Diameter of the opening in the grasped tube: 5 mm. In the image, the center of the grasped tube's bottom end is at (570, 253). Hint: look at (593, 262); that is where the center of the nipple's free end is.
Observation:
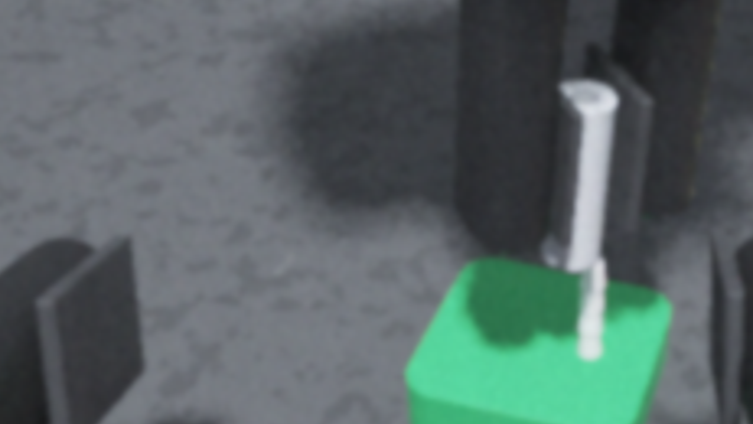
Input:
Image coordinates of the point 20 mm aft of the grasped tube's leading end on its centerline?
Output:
(579, 159)

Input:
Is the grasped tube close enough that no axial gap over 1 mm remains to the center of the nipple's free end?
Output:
no

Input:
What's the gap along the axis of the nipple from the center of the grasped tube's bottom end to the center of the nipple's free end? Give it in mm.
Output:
10.8 mm

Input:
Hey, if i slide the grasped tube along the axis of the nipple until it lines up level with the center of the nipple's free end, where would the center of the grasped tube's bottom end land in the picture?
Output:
(569, 300)

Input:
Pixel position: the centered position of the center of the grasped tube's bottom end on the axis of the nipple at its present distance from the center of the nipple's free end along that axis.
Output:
(595, 217)

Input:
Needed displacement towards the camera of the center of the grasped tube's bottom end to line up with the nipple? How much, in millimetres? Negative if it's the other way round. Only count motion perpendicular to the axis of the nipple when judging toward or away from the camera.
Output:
-10.8

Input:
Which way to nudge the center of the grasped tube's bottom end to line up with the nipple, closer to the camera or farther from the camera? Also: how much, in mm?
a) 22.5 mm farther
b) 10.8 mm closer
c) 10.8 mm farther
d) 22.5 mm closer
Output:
c

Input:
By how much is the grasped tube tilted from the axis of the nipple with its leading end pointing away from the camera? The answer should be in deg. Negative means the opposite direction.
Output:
-1

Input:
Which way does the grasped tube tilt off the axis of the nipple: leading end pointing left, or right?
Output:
left
